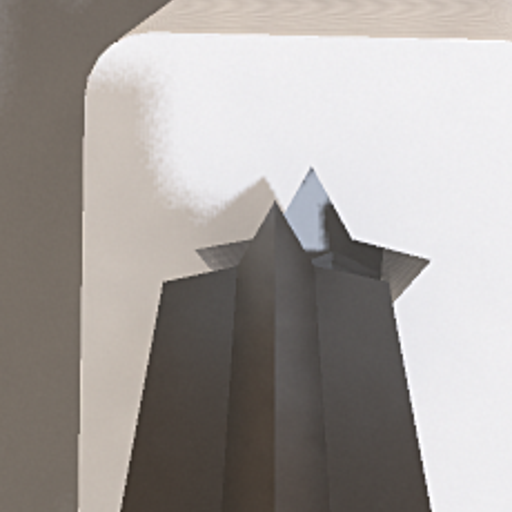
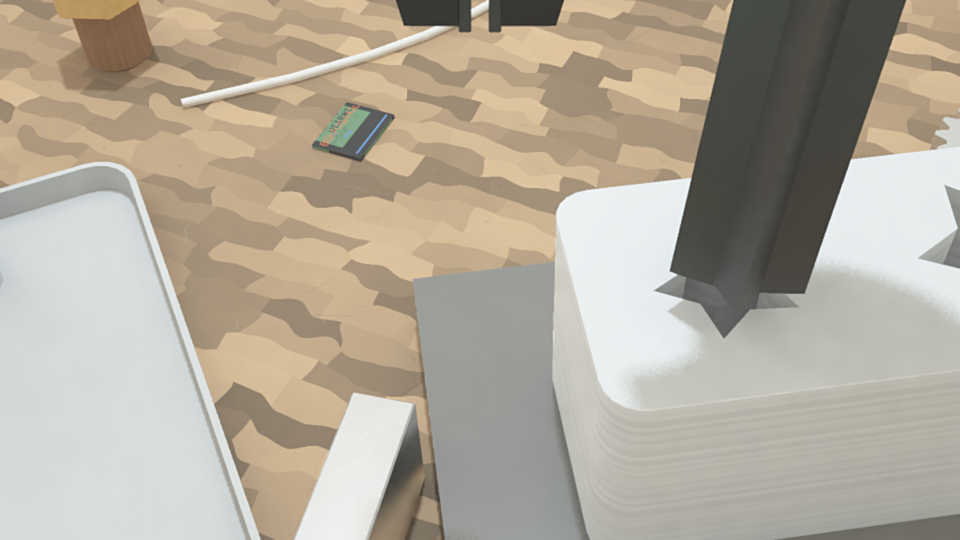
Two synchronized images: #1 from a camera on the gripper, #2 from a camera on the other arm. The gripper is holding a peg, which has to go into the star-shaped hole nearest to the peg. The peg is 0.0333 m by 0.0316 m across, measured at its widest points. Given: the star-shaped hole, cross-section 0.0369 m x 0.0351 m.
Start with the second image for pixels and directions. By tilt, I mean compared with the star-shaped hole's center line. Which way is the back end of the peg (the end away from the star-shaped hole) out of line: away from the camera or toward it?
Away from the camera
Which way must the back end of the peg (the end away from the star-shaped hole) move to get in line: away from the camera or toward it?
Toward it
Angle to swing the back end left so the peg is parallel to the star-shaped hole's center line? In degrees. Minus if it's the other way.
3
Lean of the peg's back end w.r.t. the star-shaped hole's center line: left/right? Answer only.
Right
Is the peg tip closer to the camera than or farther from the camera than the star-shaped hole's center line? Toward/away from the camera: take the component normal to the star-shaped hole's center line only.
Closer
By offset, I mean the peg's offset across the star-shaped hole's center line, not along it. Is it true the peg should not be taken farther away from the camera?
No
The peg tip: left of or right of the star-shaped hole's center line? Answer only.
Right
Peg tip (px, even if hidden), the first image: (276, 314)
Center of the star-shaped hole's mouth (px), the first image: (311, 295)
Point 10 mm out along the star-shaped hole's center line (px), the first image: (306, 320)
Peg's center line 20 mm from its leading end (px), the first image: (276, 391)
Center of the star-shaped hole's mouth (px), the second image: (726, 281)
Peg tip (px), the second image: (735, 272)
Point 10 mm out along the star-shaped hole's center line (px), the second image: (731, 255)
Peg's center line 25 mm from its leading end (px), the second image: (758, 191)
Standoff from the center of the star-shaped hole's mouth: 8.5 mm
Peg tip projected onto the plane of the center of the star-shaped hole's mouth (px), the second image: (730, 295)
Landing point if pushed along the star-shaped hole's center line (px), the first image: (282, 292)
